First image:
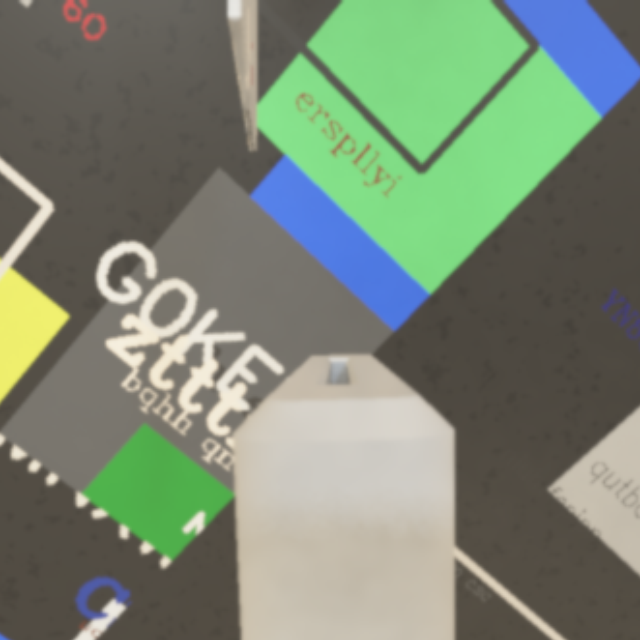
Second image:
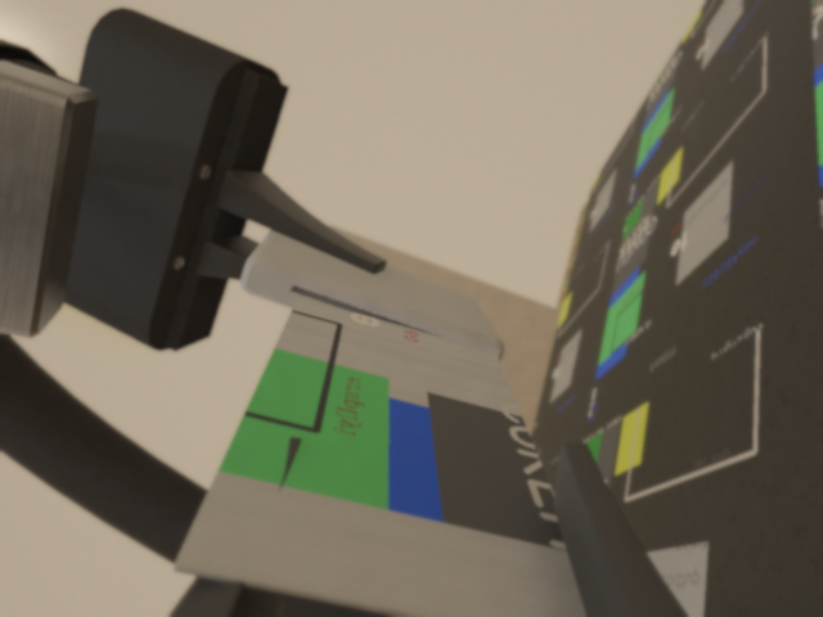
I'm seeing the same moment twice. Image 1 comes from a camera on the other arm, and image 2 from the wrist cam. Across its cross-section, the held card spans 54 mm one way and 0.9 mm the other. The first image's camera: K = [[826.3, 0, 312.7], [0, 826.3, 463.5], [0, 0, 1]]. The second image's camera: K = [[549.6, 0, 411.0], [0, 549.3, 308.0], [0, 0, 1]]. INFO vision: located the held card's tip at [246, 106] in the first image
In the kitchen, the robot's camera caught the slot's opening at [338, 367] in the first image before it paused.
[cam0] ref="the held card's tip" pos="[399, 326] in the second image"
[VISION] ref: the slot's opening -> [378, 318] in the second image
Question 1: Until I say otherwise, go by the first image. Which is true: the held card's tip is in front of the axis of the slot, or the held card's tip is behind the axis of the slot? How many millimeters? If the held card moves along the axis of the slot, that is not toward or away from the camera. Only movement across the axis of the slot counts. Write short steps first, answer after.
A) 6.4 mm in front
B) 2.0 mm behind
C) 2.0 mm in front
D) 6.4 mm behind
The first image: tip at [246, 106], slot at [338, 367]
The second image: tip at [399, 326], slot at [378, 318]
Let g be the gap along the axis, d the offset away from the first image's camera, and s the offset to the right in the first image
s ≈ -8.6 mm
In the first image it looks 26.5 mm out along the axis: 1.0 g + 0.04 d = 26.5
In the second image it looks 5.2 mm across the axis (right is positive): 0.92 d - 0.39 s = 5.2
Solving: g = 26.4 mm, d = 2.0 mm
Answer: B
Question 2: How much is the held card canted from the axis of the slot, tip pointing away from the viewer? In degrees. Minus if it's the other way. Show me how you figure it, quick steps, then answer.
If it were straight, the held card would be seen about 104° from end-on
It's seen about 102° from end-on
Its rear end leans 104 - 102 = 2° toward the viewer, so its tip points away from the viewer
Answer: +2
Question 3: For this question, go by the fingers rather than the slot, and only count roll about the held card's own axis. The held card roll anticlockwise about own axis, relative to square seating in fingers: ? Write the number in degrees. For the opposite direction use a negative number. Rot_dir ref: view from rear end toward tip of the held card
-18
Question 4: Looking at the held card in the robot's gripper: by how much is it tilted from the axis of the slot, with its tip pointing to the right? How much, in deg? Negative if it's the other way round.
-3
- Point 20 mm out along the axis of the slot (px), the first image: [333, 166]
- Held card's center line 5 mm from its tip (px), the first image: [247, 53]
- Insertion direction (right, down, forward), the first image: [0.03, 0.99, 0.16]
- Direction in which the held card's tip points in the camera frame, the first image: [-0.02, 0.98, 0.20]
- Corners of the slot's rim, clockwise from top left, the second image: [294, 286], [458, 343], [456, 349], [292, 292]
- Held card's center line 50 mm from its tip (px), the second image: [402, 437]
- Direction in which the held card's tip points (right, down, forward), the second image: [-0.04, -0.36, 0.93]
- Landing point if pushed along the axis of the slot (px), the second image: [393, 295]
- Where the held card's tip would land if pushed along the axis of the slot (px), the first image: [257, 368]
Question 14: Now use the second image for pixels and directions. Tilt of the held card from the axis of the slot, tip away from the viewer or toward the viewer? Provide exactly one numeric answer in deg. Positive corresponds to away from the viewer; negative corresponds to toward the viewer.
-1
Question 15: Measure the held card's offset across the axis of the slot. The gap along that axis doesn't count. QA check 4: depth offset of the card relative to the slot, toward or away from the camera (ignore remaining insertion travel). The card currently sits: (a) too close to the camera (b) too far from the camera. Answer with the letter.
a
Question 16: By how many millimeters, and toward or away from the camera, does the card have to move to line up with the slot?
6.9 mm away from the camera.
